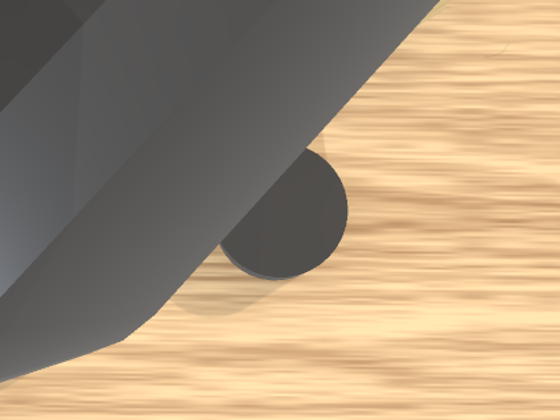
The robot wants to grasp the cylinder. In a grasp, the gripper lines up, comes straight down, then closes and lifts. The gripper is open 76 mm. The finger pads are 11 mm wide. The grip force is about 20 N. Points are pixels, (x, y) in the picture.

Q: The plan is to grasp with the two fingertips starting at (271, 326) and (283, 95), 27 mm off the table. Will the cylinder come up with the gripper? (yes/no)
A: no
